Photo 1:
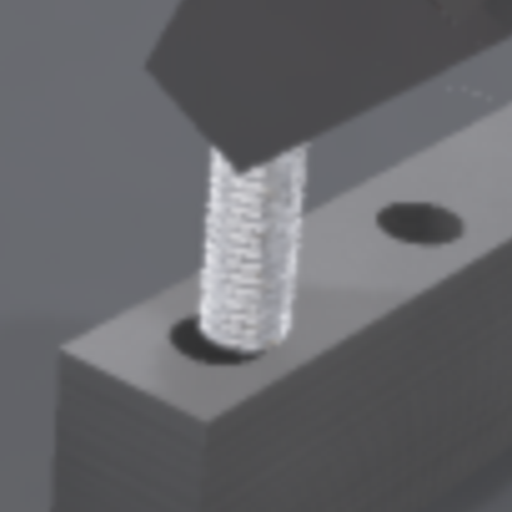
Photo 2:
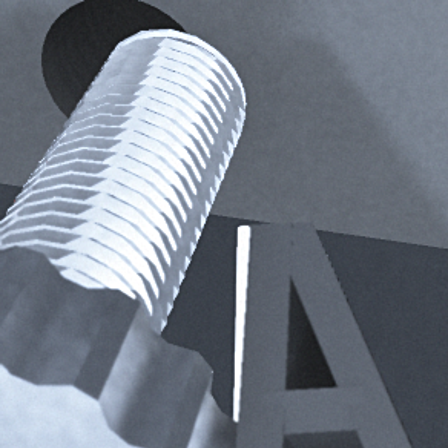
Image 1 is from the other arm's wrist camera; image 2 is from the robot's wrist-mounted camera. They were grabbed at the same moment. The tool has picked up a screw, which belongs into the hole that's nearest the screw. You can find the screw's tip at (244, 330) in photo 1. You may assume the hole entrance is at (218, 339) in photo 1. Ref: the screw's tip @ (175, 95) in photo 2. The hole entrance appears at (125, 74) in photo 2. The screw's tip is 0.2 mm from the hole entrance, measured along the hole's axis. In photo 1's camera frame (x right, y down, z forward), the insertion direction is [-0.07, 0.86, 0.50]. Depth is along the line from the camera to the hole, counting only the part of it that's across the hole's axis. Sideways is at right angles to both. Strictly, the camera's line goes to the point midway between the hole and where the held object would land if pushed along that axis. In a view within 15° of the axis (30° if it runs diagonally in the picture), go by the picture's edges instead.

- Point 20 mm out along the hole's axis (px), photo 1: (229, 203)
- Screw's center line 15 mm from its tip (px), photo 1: (253, 229)
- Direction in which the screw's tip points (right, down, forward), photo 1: [-0.07, 0.86, 0.50]
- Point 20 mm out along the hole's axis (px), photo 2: (59, 181)
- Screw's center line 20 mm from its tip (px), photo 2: (118, 205)
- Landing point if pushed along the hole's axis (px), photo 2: (175, 95)
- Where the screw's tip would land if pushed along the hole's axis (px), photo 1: (244, 331)

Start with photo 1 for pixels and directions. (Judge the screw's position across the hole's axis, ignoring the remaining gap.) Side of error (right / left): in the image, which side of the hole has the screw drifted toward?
Right

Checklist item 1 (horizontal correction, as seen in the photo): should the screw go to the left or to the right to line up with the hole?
Left

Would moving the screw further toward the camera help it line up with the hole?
Yes
